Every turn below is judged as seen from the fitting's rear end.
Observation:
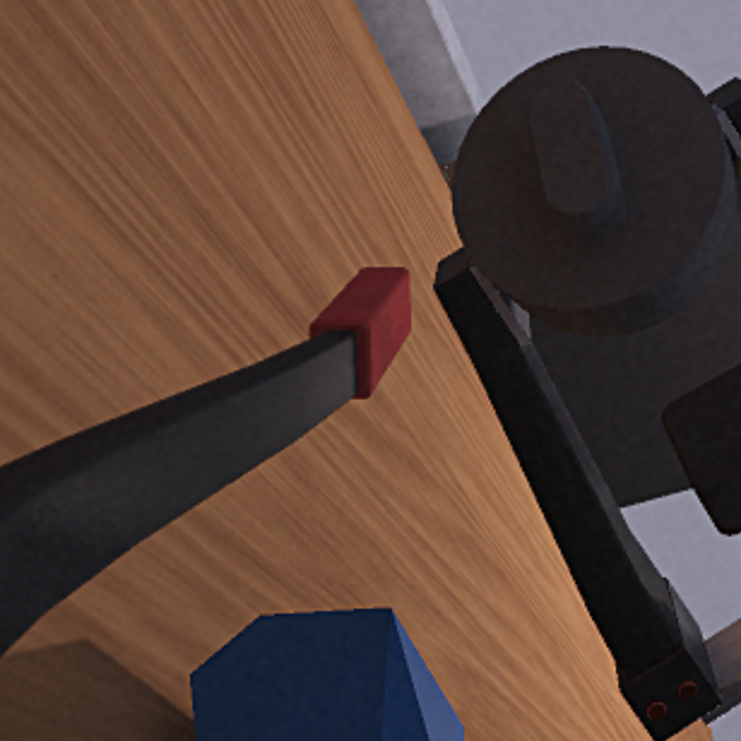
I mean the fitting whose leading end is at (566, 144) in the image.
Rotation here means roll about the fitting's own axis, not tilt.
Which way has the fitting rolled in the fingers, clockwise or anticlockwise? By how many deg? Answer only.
Anticlockwise, 15.3°
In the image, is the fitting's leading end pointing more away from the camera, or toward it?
Toward
